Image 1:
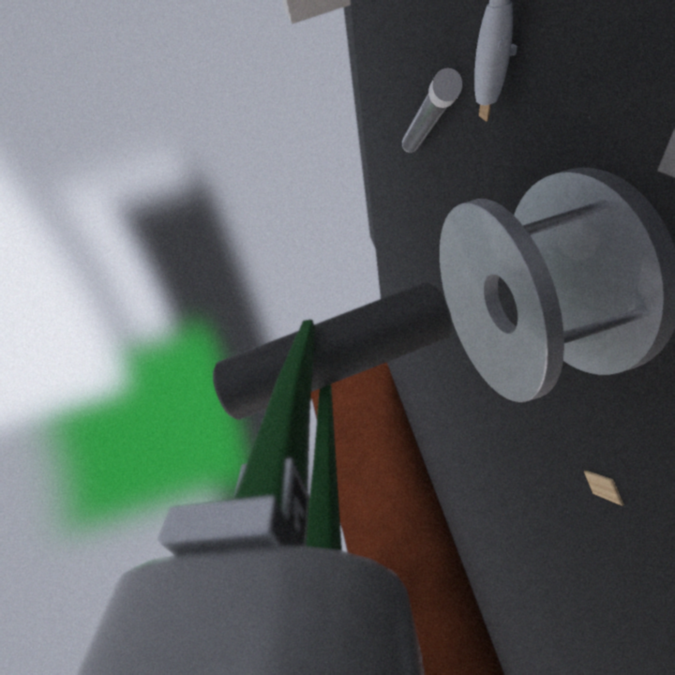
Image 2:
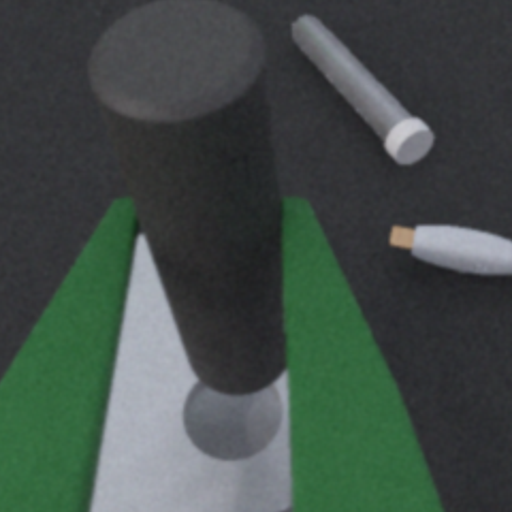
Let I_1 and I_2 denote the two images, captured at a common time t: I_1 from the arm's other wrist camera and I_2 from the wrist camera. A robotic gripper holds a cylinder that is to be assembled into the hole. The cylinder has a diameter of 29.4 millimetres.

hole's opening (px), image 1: (499, 304)
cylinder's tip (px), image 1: (439, 308)
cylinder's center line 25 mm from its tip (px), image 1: (391, 327)
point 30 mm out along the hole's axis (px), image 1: (439, 323)
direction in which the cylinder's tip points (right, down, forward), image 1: [0.93, -0.36, 0.02]
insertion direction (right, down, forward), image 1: [0.95, -0.30, -0.02]
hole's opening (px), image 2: (232, 411)
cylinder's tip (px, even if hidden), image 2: (240, 346)
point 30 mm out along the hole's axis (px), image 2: (223, 359)
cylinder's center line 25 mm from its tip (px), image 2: (230, 301)
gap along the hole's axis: 27.4 mm
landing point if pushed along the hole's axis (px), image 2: (247, 394)
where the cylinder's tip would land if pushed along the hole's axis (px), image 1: (493, 291)
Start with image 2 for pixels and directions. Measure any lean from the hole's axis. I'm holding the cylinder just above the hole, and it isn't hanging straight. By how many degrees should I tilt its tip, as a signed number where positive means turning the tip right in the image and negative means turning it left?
-2°
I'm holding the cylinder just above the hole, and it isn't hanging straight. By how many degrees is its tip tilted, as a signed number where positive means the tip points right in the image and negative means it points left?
2°
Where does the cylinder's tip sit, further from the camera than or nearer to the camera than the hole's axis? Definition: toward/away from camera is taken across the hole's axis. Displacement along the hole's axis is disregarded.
further
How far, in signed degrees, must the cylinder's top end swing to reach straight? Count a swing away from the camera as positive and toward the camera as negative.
+4°
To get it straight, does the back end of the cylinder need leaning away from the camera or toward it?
Away from the camera
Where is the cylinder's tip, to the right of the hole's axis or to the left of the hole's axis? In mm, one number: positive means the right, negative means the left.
+5.0
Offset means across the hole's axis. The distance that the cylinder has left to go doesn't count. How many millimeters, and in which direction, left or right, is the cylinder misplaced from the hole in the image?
5.0 mm, right
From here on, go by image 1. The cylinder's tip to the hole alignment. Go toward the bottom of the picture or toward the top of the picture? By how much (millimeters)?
6.6 mm down
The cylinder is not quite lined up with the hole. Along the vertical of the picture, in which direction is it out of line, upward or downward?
Upward
